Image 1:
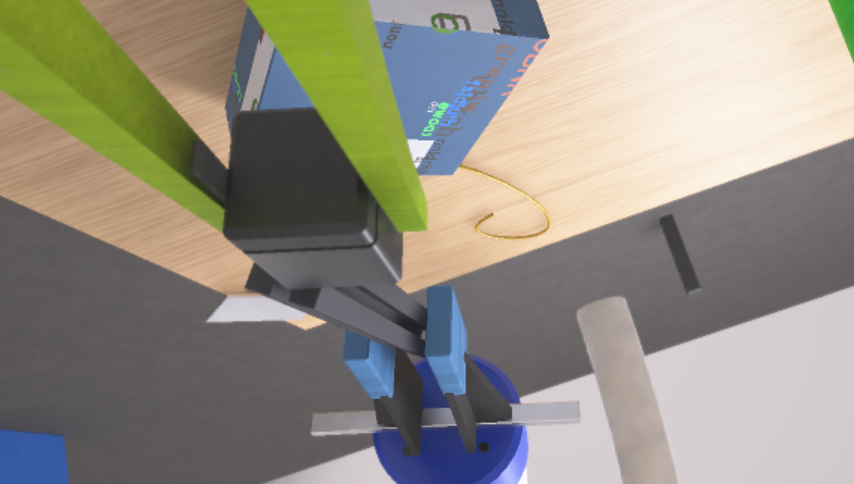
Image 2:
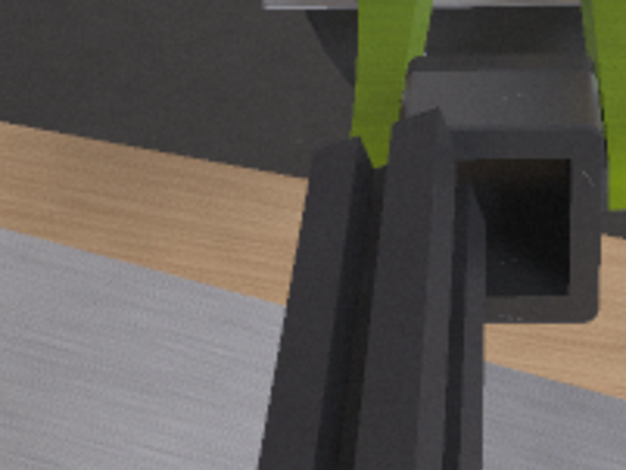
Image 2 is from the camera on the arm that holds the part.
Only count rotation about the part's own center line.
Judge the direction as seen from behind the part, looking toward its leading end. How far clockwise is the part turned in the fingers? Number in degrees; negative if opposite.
-20

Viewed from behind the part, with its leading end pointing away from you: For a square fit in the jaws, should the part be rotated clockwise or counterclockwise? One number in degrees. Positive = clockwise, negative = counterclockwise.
20

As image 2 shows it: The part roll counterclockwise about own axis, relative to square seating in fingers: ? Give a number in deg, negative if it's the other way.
20
